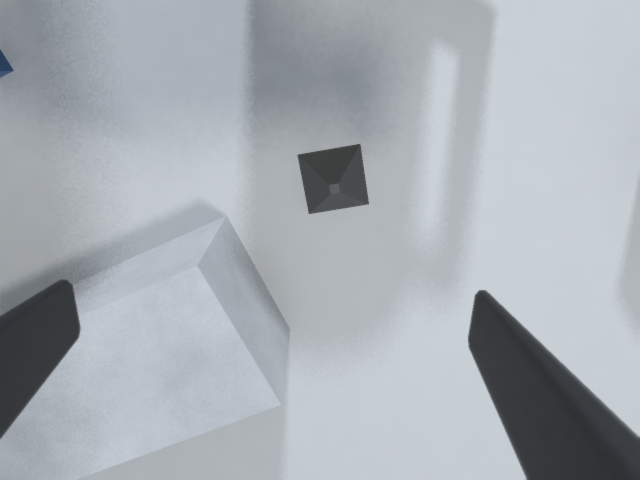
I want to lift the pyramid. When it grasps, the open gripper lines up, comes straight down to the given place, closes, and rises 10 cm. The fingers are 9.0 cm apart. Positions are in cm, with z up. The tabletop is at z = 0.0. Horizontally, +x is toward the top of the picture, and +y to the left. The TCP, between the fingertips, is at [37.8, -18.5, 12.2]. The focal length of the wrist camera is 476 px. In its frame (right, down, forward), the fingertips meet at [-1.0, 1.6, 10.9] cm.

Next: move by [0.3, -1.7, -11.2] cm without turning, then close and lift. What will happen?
It slips out of the fingers as they lift.

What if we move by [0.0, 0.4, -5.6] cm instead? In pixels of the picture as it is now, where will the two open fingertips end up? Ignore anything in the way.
[145, 223] and [412, 230]

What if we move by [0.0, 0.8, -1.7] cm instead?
[78, 274] and [422, 283]

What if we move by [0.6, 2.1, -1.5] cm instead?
[15, 256] and [372, 265]

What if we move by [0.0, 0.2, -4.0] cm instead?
[133, 242] and [426, 250]

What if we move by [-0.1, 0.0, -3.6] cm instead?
[135, 251] and [436, 258]

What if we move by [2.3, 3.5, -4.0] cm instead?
[7, 168] and [318, 176]

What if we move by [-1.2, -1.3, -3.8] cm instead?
[184, 280] and [472, 288]
